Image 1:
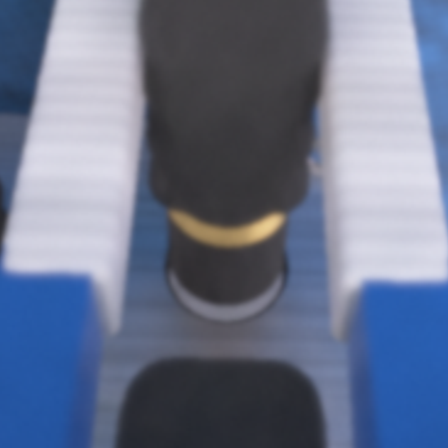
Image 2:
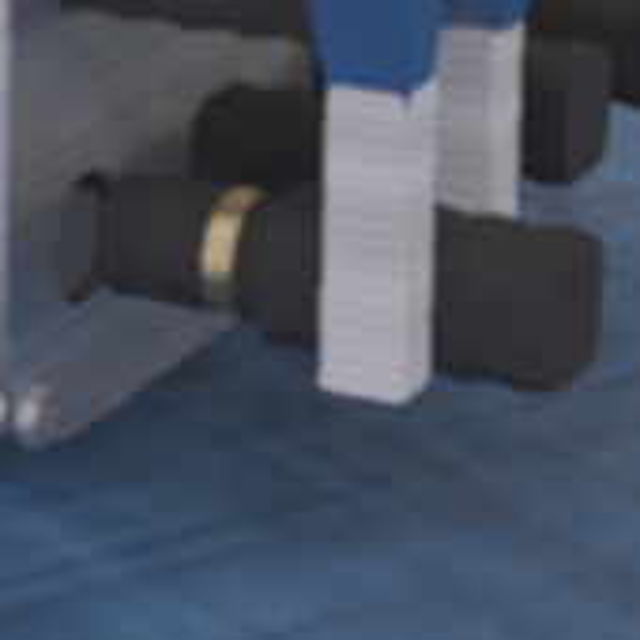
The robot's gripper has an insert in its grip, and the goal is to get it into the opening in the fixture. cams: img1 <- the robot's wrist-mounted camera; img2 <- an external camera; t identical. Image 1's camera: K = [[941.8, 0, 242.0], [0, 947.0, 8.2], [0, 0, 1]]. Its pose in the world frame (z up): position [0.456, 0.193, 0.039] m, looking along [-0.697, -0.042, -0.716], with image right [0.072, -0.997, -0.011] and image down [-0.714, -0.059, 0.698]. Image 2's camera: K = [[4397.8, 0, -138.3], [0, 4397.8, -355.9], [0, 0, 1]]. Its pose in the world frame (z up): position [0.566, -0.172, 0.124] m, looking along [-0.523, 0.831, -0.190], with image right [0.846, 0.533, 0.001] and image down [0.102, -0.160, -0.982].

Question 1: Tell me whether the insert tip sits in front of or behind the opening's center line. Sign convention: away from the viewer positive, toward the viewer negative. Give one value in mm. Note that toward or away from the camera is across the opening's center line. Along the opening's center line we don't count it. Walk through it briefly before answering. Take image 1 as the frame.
Image 1: tip at (226, 255), opening at (226, 264)
Image 2: tip at (120, 231), opening at (85, 236)
Let g be the gap along the axis, d the offset away from image 1's camera, and s the offset to the right in image 1
s ≈ 0.0 mm
In image 1 it looks 0.9 mm out along the axis: 0.51 g + 0.86 d = 0.9
In image 2 it looks 3.2 mm out along the axis: 0.91 g + 0.15 d - 0.39 s = 3.2
Solving: g = 3.7 mm, d = -1.2 mm
Answer: -1.2
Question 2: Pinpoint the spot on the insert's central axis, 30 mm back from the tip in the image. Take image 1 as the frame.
(232, 61)
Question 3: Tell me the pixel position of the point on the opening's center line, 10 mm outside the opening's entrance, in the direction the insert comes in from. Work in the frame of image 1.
(227, 212)
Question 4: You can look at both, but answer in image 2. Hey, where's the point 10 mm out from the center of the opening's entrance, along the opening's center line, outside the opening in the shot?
(177, 252)
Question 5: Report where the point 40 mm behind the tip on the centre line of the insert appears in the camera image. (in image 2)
(504, 300)
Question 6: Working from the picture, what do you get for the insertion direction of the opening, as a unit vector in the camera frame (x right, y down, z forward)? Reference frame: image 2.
[-0.87, -0.09, 0.48]
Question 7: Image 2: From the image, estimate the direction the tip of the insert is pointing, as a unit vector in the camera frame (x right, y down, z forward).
[-0.87, -0.10, 0.48]
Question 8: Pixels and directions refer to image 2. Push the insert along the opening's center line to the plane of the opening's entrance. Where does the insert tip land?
(85, 225)
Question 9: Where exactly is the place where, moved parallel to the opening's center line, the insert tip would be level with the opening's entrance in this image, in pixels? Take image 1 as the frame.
(226, 274)
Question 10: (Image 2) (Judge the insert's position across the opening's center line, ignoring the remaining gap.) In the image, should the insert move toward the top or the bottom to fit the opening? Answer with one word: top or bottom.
bottom
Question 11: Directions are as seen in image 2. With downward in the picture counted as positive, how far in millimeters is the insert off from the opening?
-1.1 mm
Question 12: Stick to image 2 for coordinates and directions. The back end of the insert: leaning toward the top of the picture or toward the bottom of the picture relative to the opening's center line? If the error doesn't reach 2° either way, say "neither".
neither
